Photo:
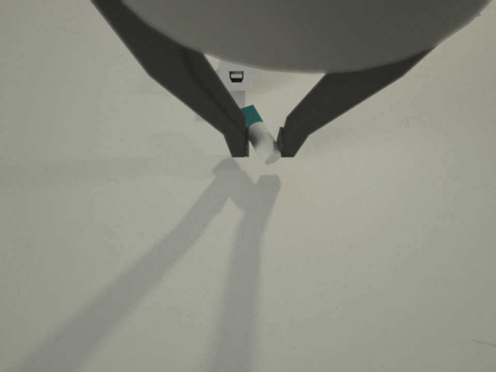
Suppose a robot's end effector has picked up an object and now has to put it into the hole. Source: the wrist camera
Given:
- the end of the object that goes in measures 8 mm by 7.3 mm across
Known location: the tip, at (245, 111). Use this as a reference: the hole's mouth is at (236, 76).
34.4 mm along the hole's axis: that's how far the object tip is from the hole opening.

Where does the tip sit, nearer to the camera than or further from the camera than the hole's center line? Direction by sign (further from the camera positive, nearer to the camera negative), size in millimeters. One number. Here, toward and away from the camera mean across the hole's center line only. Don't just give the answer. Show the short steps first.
Tip at (245, 111), hole at (236, 76)
Gap along the axis ≈ 34.4 mm
Pushed straight in, it lands at (245, 71)
Its miss has a component of 6.2 px nearer to the camera
Scale that way ≈ 1.55 px/mm
Offset = 6.2 / 1.55 = 4.0 mm
Answer: -4.0
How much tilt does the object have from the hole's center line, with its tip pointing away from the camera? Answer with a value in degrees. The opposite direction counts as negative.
-7
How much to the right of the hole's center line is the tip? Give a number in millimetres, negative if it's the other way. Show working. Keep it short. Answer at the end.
Tip at (245, 111), hole at (236, 76)
Gap along the axis ≈ 34.4 mm
Pushed straight in, it lands at (245, 71)
Its miss has a component of 9.1 px to the right
Scale that way ≈ 1.72 px/mm
Offset = 9.1 / 1.72 = 5.3 mm
Answer: 5.3
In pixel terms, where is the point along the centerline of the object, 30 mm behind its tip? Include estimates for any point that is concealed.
(272, 158)
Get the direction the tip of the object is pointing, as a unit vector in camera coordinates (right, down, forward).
[-0.41, -0.82, 0.39]
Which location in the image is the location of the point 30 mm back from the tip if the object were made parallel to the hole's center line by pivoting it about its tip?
(245, 157)
